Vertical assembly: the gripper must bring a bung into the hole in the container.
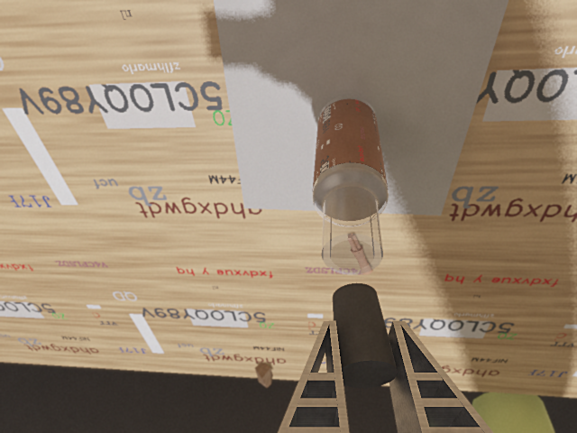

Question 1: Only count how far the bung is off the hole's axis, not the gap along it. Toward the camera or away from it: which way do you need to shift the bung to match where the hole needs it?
Away

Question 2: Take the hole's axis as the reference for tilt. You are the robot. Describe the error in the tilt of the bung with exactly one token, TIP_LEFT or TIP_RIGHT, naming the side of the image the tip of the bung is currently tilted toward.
TIP_LEFT
